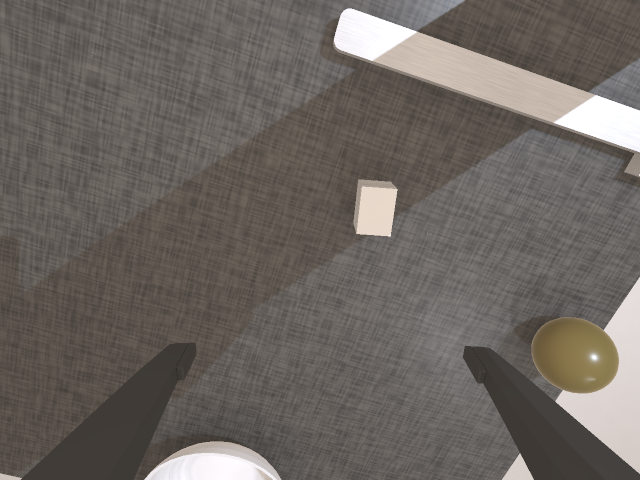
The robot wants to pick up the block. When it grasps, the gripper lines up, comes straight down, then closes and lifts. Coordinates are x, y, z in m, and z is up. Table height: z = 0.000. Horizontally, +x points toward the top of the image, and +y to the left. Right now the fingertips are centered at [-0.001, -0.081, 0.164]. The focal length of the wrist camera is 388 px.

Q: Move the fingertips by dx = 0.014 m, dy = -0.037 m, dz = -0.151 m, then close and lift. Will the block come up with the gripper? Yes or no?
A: Yes
